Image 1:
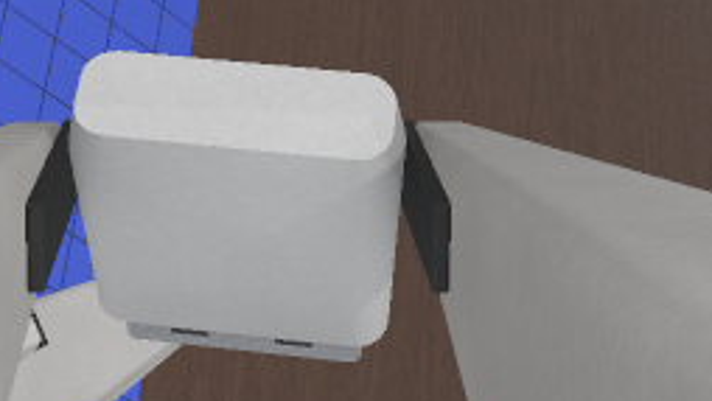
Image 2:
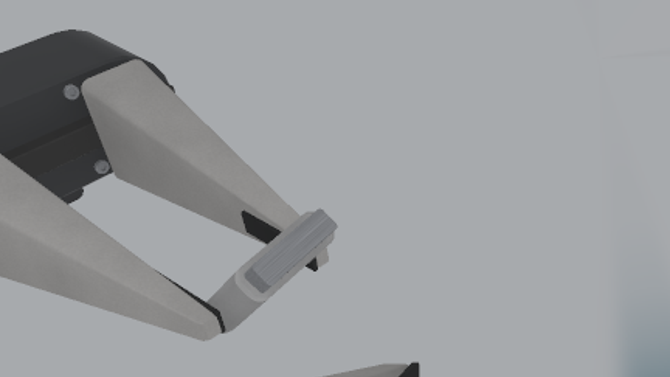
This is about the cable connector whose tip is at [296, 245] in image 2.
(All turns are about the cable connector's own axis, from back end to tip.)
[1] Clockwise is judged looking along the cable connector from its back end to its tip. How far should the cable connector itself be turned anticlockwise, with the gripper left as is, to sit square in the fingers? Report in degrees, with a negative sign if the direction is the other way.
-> 8

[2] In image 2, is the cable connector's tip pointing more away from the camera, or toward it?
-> toward
